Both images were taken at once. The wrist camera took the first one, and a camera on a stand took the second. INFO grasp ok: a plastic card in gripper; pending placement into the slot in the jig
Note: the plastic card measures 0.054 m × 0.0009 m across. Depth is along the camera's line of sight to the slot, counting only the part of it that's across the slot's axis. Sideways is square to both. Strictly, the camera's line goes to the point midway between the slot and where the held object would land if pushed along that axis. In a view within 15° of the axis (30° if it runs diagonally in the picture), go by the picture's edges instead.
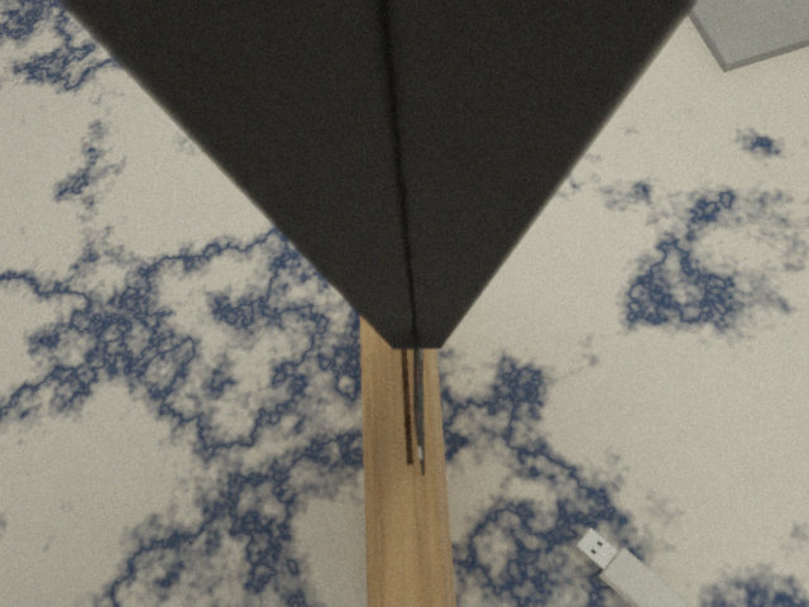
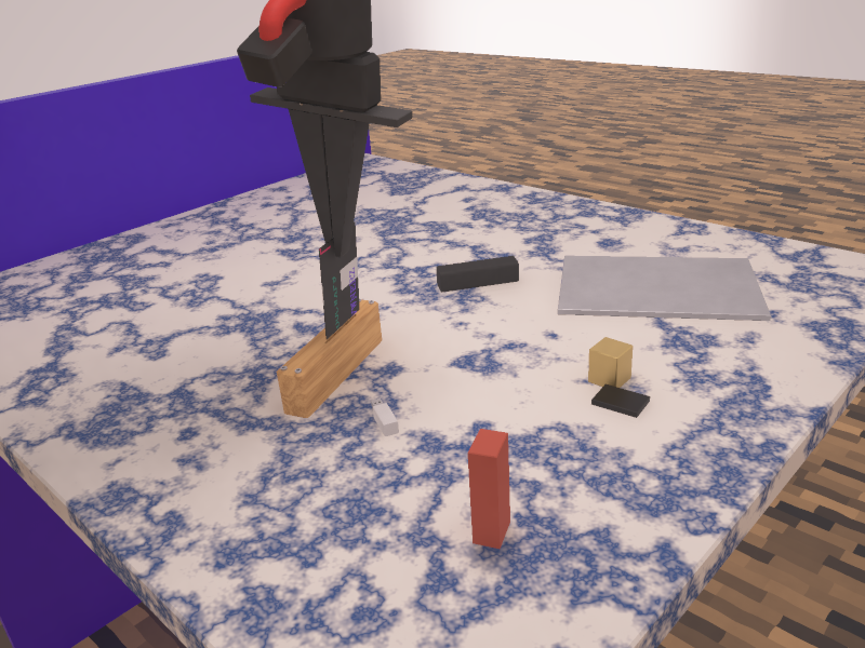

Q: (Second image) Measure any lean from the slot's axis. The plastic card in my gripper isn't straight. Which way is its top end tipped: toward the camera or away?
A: Toward the camera.

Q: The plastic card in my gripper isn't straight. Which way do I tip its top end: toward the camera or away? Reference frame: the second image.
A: Away from the camera.

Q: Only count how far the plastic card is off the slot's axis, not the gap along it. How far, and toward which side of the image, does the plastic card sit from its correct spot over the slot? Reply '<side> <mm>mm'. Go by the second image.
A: right 2.4mm

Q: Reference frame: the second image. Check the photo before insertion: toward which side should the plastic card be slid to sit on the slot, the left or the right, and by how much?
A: The left, 2.4 mm

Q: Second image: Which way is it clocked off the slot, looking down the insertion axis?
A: Clockwise

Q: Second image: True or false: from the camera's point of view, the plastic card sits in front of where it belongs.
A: True

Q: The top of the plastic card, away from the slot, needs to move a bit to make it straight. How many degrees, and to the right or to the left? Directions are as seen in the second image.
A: 3° to the left

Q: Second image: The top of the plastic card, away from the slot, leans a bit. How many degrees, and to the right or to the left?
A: 3° to the right
